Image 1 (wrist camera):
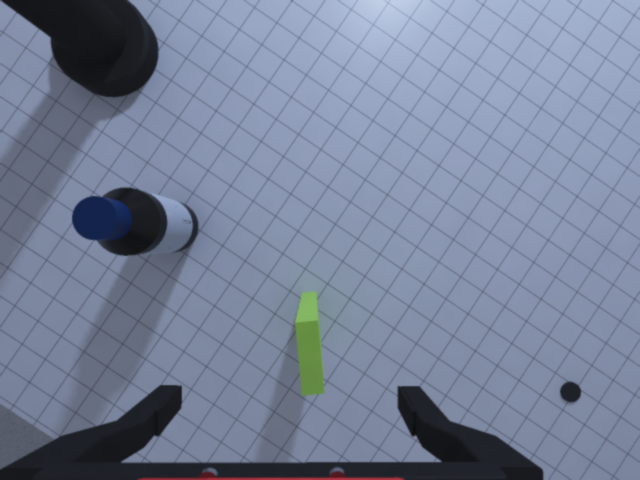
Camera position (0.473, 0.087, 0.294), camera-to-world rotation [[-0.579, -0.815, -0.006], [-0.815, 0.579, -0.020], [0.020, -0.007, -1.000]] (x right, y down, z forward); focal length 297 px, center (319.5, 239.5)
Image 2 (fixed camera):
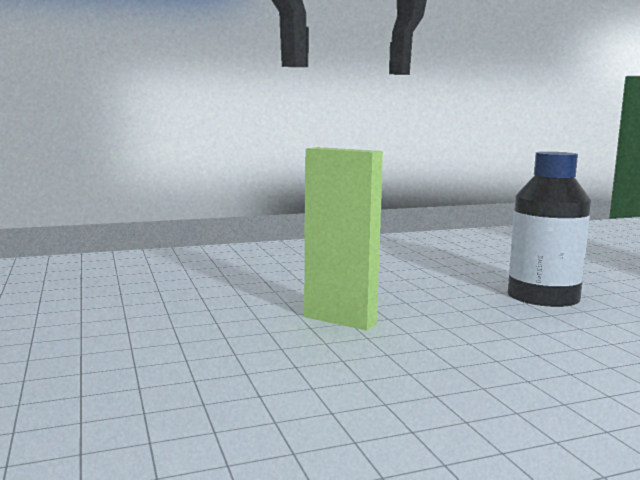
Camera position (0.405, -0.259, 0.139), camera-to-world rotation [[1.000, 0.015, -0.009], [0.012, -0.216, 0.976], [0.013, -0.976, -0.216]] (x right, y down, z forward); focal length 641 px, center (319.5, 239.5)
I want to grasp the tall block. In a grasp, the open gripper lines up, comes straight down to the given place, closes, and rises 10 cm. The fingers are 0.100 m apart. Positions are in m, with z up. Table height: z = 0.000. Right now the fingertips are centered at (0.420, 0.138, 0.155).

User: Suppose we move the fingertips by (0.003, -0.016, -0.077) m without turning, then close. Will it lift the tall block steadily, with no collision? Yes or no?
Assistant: Yes

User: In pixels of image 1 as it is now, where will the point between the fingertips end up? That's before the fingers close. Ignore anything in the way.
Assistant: (314, 325)

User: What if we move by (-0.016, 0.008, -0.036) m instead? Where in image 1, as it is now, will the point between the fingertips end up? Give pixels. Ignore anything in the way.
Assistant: (300, 394)

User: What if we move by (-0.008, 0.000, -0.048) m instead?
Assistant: (304, 367)

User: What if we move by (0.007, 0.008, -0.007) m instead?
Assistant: (268, 386)

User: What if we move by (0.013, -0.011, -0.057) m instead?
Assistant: (299, 325)

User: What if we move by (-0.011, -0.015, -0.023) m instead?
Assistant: (327, 374)

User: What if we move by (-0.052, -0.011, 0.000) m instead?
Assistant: (374, 473)

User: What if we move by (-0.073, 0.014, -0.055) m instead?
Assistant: (344, 457)

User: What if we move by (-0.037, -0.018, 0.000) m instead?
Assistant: (368, 436)
